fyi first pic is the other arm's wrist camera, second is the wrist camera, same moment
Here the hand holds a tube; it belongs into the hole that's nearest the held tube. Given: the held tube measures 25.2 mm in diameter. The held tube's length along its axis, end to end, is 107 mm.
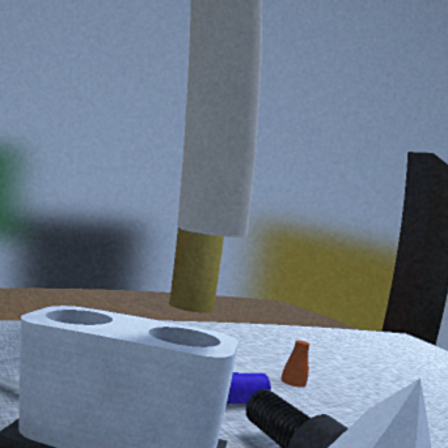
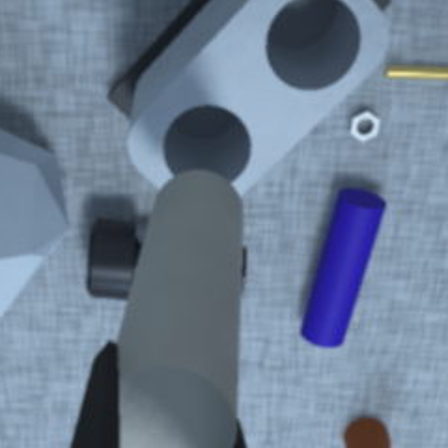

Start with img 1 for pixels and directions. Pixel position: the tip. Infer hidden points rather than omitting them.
(211, 232)
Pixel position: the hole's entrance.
(184, 336)
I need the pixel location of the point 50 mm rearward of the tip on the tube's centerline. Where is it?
(223, 98)
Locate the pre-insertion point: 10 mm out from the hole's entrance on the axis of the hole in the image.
(188, 310)
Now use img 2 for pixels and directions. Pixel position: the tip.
(198, 212)
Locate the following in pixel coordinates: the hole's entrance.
(207, 148)
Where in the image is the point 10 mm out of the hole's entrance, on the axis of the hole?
(207, 160)
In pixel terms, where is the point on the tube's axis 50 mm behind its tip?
(186, 290)
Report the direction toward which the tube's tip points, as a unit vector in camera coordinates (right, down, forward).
[0.08, -0.51, 0.86]
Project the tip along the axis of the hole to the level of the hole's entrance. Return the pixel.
(196, 160)
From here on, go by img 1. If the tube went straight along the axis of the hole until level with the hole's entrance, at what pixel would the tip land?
(197, 338)
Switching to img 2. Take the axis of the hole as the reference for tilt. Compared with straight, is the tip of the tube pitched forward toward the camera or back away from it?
The tip is pitched back away from the camera.
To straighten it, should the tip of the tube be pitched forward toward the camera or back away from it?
The tip should be pitched forward toward the camera.
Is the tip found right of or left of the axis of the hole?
left
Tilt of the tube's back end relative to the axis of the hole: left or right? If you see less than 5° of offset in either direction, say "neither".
neither
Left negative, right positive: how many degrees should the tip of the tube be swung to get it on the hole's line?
-3.6°
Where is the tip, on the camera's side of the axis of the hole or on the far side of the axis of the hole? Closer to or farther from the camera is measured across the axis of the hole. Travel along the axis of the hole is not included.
far side
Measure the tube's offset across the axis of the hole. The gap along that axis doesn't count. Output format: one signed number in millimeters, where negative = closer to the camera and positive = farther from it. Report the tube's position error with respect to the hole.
3.5
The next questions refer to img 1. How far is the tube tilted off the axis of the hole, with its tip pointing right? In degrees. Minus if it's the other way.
+0.5
